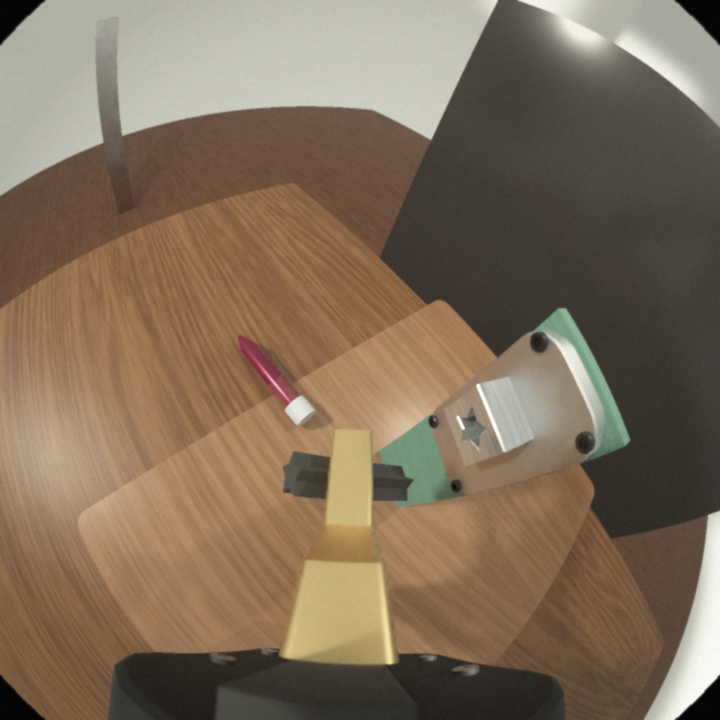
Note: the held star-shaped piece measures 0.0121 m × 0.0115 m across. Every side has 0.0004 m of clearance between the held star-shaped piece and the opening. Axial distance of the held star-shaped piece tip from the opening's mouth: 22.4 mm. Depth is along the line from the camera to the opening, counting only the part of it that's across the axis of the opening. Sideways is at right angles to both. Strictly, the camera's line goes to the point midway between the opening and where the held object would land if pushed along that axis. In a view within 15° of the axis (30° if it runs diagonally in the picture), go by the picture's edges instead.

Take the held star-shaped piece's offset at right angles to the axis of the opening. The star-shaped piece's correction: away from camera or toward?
Toward the camera.
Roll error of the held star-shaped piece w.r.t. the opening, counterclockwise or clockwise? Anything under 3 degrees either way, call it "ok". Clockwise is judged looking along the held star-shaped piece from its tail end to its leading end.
counterclockwise
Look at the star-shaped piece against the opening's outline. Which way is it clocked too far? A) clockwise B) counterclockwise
B
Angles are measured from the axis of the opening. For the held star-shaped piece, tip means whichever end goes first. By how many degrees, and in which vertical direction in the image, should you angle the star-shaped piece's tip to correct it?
16° up
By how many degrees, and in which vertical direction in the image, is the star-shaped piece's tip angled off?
16° down
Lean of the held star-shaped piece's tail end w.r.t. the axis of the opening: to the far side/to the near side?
near side
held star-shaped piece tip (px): (400, 484)
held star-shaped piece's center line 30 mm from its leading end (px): (320, 478)
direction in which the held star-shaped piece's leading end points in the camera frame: [0.80, 0.30, 0.53]
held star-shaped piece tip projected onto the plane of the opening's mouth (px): (454, 466)
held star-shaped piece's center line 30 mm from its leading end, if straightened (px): (311, 509)
